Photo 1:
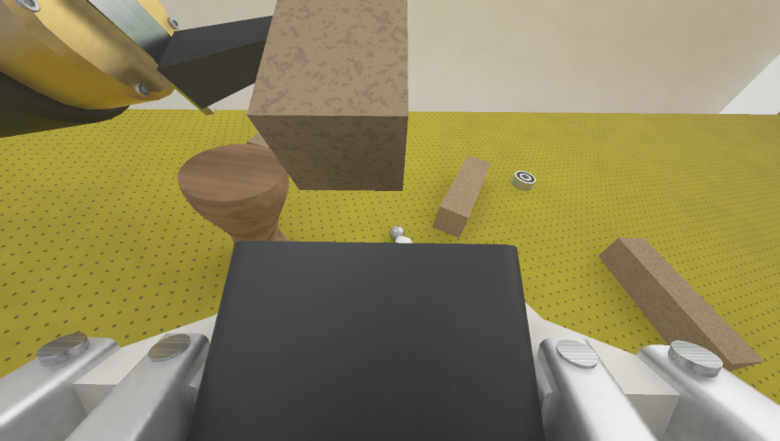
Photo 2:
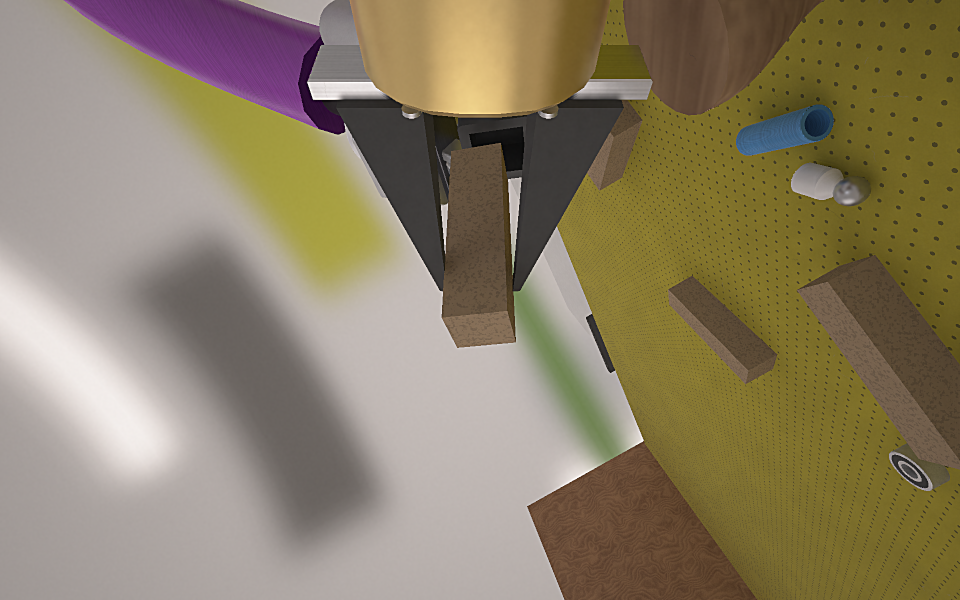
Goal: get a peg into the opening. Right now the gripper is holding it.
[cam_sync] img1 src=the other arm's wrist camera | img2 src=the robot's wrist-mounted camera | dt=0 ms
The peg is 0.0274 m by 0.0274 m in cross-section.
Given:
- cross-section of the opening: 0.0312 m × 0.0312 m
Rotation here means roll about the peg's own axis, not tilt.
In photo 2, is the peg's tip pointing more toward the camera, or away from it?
Away
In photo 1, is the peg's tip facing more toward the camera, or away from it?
Toward
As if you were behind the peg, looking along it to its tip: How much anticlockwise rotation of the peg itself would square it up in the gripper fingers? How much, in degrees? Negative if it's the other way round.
-11
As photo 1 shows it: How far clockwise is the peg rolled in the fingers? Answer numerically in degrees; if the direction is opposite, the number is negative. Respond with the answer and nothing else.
11
